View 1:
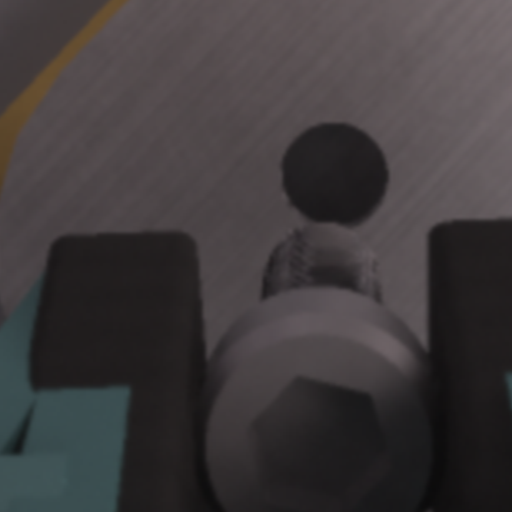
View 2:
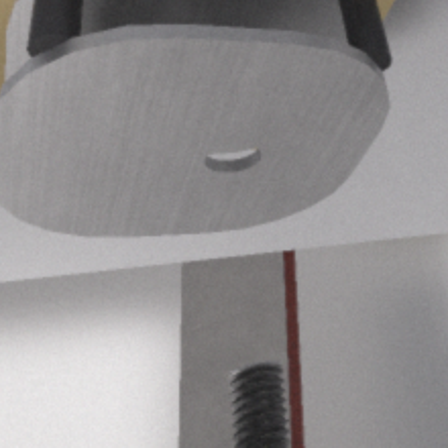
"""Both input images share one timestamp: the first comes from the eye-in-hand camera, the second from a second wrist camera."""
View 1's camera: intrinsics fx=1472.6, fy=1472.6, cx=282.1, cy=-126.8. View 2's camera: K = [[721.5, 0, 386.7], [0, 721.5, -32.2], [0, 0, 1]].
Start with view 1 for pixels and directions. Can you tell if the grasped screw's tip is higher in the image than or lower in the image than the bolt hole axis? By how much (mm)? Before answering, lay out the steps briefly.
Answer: Tip at [322, 277], bolt hole at [334, 176]
Gap along the axis ≈ 25.9 mm
Pushed straight in, it lands at [323, 179]
Its miss has a component of 2.4 px down in the image
Scale that way ≈ 14.54 px/mm
Offset = 2.4 / 14.54 = 0.2 mm
Answer: 0.2 mm lower

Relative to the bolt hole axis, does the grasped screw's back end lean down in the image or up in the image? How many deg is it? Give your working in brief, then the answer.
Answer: Tip at [322, 277]
20 mm back along its center line: [319, 416]
If it were straight, that would be at [320, 416]
The difference has a component of 0.5 px up in the image
At about 26.54 px/mm, that's 0.5 / 26.54 = 0.0 mm
Its back end leans asin(0.0 / 20) = 0° that way
Answer: 0°
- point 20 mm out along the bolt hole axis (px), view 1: [335, 246]
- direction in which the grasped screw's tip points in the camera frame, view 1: [0.03, 0.01, 1.00]
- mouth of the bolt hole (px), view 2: [233, 158]
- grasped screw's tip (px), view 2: [255, 369]
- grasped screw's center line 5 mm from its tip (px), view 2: [260, 420]
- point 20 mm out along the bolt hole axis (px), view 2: [246, 315]
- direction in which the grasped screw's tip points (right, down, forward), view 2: [-0.21, -0.73, 0.65]
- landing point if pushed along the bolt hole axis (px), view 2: [237, 156]
